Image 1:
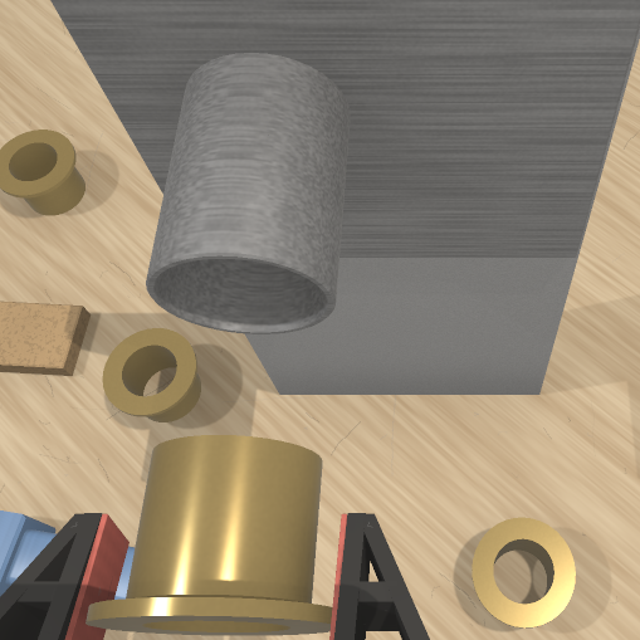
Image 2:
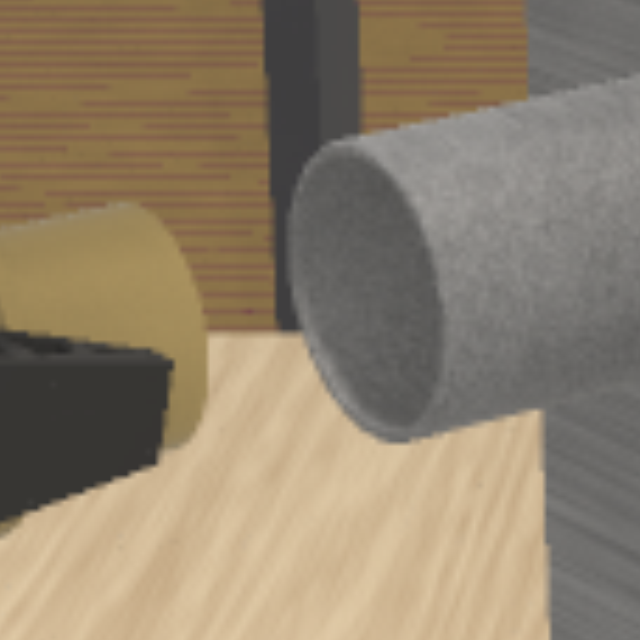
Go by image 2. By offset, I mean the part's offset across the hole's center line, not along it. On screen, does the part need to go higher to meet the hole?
No

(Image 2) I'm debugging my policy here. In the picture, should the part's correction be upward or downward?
Downward

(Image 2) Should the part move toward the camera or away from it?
away

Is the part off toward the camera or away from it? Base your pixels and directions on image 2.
toward

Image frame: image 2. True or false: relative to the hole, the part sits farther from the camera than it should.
False
